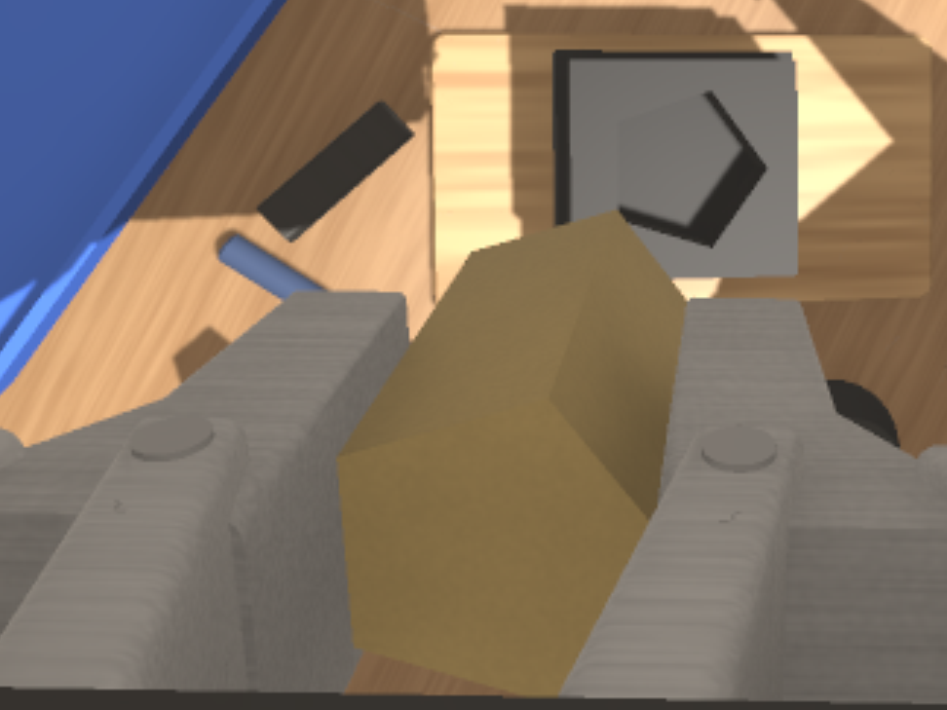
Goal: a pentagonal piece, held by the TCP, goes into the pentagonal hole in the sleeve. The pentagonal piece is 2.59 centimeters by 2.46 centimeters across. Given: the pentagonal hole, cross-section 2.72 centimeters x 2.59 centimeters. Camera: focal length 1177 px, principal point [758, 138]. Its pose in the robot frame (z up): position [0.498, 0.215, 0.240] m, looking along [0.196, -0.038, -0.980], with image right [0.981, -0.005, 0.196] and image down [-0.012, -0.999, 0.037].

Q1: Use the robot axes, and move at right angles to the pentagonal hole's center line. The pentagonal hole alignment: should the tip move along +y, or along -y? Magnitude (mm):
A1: +y, 11.3 mm

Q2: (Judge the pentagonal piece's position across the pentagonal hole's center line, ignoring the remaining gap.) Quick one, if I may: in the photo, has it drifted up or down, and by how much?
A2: Down, 11.4 mm

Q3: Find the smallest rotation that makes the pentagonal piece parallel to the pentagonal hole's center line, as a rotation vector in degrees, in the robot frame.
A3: [-14, 11, 0]

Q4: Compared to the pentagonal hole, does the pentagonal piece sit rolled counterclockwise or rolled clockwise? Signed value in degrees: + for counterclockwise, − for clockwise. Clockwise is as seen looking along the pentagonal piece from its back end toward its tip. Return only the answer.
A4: 0

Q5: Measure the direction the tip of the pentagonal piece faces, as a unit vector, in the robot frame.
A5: [0.20, 0.23, -0.95]

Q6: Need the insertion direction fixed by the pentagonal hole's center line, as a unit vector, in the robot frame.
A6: [0.00, 0.00, -1.00]

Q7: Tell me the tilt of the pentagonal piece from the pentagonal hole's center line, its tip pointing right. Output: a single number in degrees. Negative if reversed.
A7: 11

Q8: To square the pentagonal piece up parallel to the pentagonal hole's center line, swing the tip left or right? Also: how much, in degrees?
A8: left, 11°

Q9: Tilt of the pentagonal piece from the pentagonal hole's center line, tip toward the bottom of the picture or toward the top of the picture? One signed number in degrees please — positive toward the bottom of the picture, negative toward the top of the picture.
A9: -14

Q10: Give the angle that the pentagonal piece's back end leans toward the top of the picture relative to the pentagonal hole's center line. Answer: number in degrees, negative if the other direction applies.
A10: -14
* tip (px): [579, 324]
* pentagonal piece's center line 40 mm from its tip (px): [496, 554]
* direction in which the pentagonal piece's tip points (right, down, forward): [0.00, -0.27, 0.96]
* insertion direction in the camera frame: [-0.20, -0.04, 0.98]

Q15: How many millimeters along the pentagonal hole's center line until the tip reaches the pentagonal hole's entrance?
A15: Unclear when looking along the axis: about 69 to 90 mm. A look from the side would settle it.
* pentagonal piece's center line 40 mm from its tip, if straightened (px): [604, 429]
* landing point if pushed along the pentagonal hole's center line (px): [558, 239]
